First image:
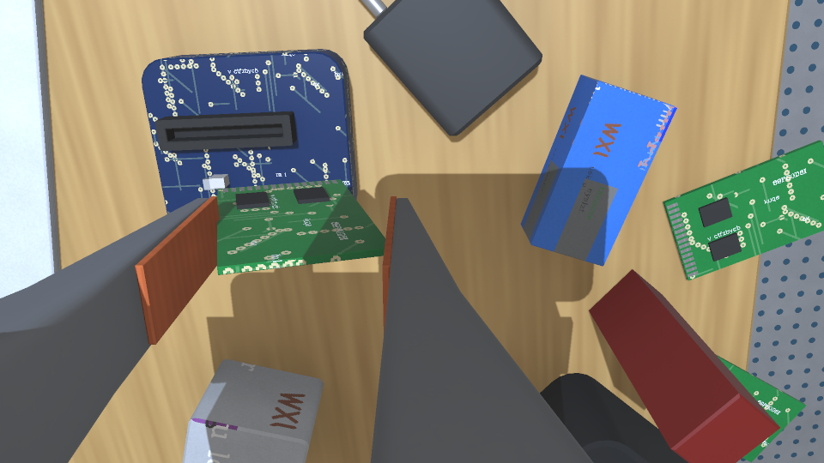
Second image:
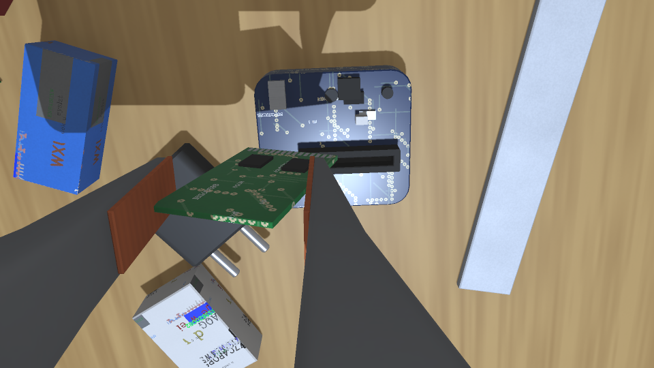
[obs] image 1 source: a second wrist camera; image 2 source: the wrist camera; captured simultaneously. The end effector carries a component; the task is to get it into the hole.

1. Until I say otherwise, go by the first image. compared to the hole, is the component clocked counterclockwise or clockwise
clockwise
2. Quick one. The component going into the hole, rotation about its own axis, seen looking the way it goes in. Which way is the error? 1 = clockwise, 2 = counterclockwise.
1
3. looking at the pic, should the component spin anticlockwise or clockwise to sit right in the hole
anticlockwise
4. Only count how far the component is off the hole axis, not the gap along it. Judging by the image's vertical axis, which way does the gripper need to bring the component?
Up
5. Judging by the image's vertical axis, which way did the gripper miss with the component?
Down
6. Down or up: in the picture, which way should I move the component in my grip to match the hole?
up
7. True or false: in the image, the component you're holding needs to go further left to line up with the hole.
True
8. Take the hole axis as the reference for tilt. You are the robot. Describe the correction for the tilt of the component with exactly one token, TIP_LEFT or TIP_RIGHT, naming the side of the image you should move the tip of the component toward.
TIP_RIGHT
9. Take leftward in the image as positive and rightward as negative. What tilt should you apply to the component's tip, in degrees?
-17°
